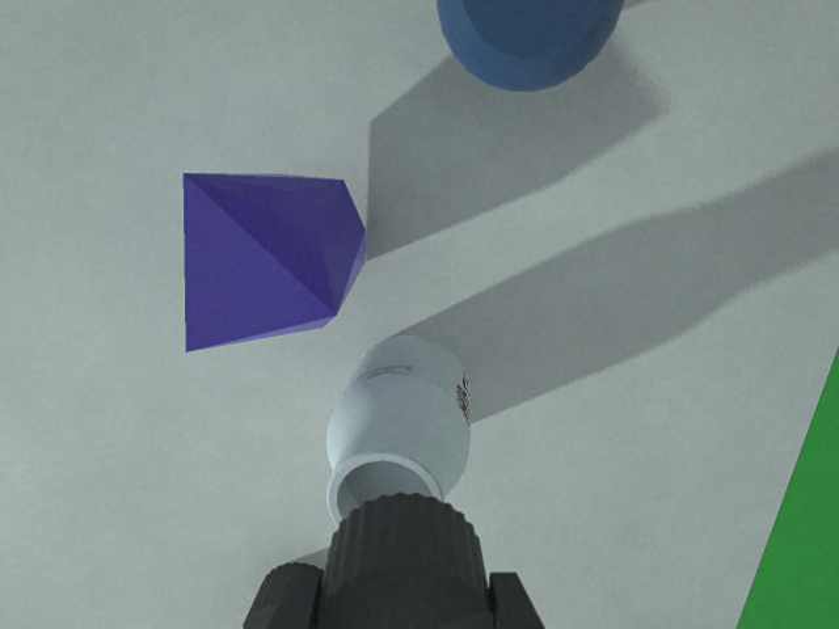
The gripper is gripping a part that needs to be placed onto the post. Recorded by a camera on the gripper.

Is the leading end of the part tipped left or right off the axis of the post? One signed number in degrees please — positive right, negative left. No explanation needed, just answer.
-6

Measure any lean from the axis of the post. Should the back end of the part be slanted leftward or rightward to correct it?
It should be slanted leftward.

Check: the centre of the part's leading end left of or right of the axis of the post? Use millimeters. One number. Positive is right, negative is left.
8

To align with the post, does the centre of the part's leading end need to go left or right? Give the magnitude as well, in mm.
Left, 8 mm

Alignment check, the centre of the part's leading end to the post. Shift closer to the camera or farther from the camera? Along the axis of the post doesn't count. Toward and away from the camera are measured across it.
Closer

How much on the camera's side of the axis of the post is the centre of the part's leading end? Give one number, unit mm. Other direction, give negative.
-5
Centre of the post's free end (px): [384, 503]
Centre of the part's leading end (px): [405, 557]
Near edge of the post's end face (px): [393, 454]
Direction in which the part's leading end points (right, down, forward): [-0.02, -0.31, 0.95]
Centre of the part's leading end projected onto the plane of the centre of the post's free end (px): [410, 523]
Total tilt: 6 deg
